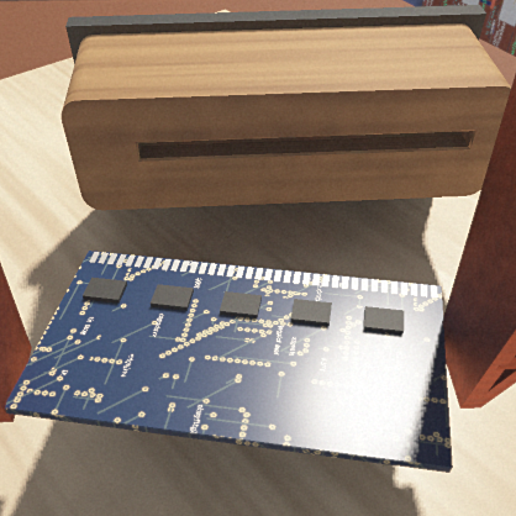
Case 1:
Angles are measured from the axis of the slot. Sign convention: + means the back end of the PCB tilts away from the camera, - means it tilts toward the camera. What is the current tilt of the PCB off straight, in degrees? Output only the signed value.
-4
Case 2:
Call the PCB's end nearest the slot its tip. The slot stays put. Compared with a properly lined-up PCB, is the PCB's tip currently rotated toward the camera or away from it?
The tip is rotated 4° away from the camera.
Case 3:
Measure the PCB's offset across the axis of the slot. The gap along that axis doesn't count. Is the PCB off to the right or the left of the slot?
It's off to the left.
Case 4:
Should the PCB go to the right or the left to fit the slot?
It should go to the right.
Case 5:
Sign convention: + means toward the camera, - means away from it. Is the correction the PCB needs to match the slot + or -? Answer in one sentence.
The correction is +.
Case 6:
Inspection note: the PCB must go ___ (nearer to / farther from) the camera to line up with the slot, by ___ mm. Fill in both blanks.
Nearer to, 7.2 mm
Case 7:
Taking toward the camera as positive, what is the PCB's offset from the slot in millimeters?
-7.2 mm
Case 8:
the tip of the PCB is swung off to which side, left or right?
right
